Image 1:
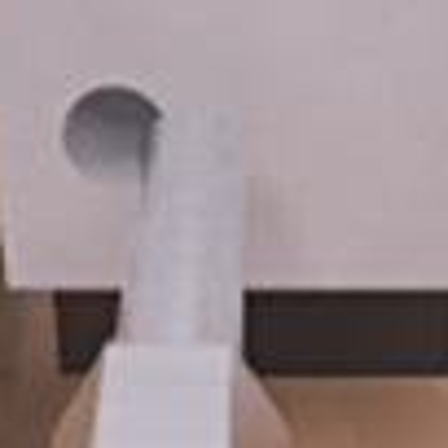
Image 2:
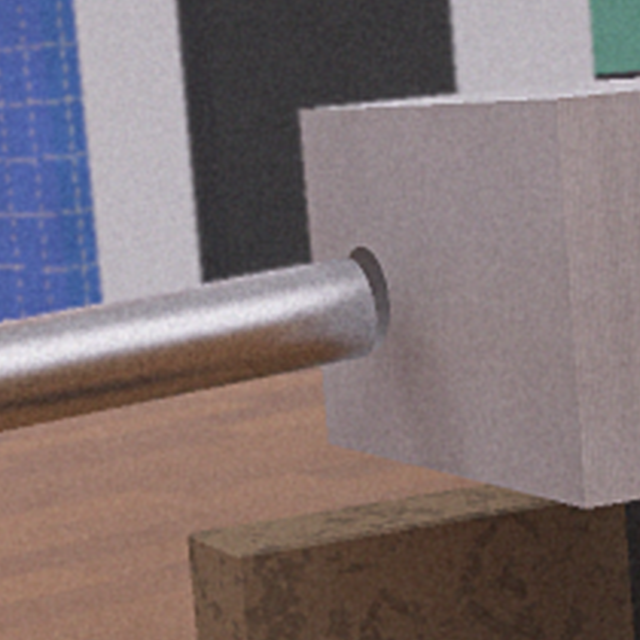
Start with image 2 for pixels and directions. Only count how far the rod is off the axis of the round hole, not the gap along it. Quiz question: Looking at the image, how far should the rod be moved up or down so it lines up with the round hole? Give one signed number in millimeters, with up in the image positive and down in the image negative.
+1 mm

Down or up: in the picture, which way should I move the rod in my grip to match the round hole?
up

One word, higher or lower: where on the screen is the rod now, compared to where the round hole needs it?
lower

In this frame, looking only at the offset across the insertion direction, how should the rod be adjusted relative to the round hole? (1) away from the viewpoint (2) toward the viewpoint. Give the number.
1

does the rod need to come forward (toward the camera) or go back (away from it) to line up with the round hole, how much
back, 9 mm

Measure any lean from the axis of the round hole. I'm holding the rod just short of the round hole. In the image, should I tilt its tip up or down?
Down

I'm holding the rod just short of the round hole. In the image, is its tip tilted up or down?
Up
